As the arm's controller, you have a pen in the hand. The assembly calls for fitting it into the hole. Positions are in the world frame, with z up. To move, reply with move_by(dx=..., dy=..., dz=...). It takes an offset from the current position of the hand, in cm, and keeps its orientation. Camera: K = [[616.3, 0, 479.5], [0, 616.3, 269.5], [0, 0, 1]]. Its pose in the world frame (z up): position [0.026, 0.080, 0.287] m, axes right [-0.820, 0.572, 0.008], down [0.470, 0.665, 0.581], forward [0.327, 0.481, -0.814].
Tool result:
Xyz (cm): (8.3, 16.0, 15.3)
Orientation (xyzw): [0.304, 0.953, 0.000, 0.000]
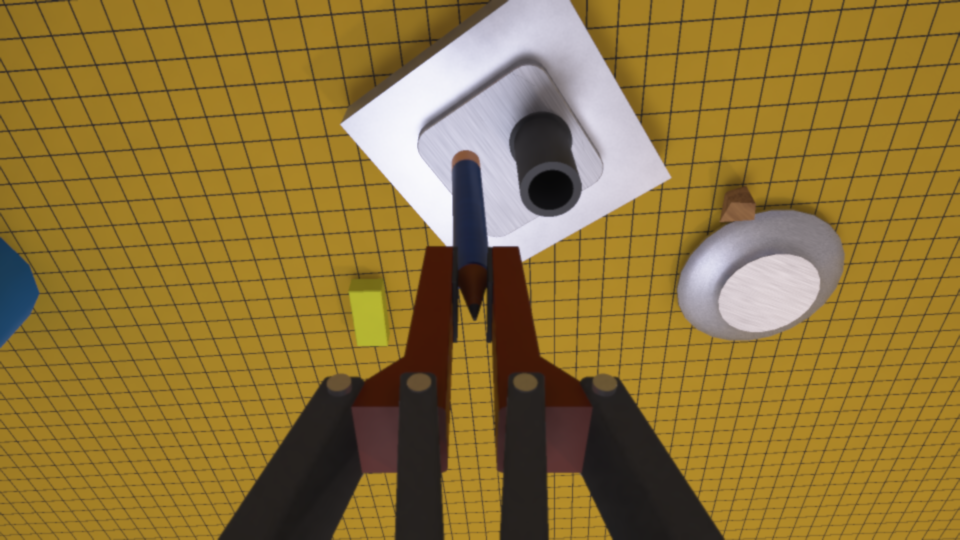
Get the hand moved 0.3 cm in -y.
move_by(dx=0.0, dy=-0.3, dz=0.0)
